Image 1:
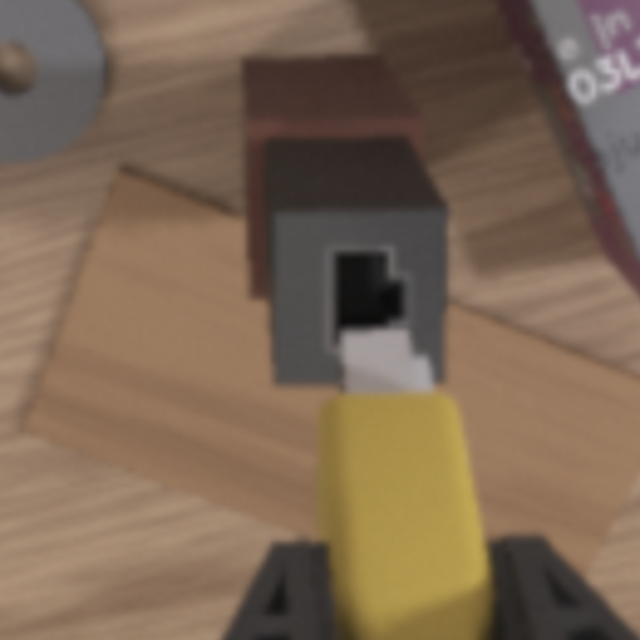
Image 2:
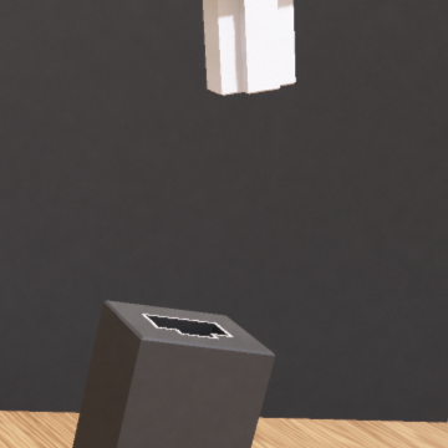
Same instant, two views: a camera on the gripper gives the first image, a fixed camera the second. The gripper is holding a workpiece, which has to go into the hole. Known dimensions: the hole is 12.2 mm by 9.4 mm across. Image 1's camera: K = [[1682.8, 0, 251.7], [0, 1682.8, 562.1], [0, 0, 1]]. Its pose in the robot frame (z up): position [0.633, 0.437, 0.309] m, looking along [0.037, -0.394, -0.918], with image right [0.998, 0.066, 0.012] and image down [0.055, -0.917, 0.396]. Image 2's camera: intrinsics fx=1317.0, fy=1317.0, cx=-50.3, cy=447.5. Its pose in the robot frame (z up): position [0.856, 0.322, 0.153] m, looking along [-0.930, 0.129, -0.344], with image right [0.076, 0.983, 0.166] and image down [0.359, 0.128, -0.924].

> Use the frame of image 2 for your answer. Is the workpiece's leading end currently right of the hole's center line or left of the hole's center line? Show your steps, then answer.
Tip at (250, 87), hole at (186, 325)
Gap along the axis ≈ 38.1 mm
Pushed straight in, it lands at (194, 324)
Its miss has a component of 6.7 px right
Scale that way ≈ 6.21 px/mm
Offset = 6.7 / 6.21 = 1.1 mm
Answer: Right
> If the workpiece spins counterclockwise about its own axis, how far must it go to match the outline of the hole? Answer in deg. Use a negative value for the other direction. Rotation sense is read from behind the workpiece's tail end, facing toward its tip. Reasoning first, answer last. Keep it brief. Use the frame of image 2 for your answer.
Across its tip, its midline runs from (214, 93) to (286, 81)
Matched to the hole, that would run from (214, 93) to (286, 81)
So it's rolled about 0°
Answer: 0
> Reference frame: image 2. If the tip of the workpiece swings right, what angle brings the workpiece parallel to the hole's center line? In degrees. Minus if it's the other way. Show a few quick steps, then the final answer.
Tip at (250, 87)
10 mm back along its center line: (248, 19)
If it were straight, that would be at (267, 19)
The difference has a component of 18.4 px left
At about 6.71 px/mm, that's 18.4 / 6.71 = 2.7 mm
Its tail end leans asin(2.7 / 10) = 16° that way, so its tip points right
Answer: -16
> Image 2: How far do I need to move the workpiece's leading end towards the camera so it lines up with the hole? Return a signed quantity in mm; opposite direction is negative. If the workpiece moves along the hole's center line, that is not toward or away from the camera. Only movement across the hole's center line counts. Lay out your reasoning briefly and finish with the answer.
Image 2: tip at (250, 87), hole at (186, 325)
Image 1: tip at (372, 377), hole at (360, 300)
Let g be the gap along the axis, d the offset away from image 2's camera, and s the offset to the right in image 2
s ≈ 1.1 mm
In image 2 it looks 37.6 mm out along the axis: 0.97 g + 0.22 d = 37.6
In image 1 it looks -0.9 mm across the axis (right is positive): -0.79 d + 0.61 s = -0.9
Solving: g = 38.3 mm, d = 2.0 mm
Answer: +2.0
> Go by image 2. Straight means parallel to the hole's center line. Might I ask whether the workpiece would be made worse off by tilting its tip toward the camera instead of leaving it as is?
No
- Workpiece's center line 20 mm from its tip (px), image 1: (389, 498)
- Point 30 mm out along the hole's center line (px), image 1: (379, 370)
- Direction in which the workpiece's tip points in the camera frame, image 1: [-0.02, -0.65, 0.76]
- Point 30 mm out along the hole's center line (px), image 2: (231, 139)
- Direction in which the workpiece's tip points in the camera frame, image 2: [0.13, 0.91, 0.39]
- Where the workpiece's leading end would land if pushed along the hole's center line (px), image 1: (348, 286)
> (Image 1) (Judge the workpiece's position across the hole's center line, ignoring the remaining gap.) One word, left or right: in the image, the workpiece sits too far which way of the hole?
left
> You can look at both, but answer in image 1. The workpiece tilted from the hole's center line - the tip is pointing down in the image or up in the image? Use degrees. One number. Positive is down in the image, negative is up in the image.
-17
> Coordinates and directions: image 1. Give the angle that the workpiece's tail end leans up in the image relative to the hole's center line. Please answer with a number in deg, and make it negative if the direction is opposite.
-17
